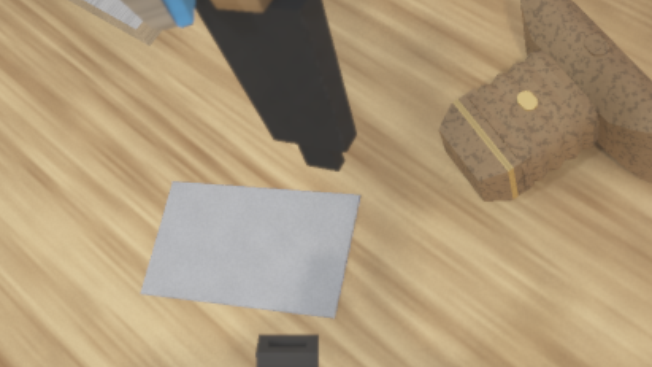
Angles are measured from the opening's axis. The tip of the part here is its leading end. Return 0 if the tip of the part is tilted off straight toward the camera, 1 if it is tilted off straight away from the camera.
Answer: 1

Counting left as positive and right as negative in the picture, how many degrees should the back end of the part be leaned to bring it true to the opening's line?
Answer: -17°

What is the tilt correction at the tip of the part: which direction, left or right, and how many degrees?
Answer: Left, 17°

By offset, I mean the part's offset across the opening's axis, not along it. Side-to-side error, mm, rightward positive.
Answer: 6 mm

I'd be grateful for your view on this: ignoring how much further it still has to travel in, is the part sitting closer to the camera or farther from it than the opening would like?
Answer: farther

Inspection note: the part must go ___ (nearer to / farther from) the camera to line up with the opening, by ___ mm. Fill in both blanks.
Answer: Nearer to, 3 mm

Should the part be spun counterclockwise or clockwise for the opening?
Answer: Counterclockwise

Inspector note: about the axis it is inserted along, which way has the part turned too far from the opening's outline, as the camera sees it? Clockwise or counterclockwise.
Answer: clockwise
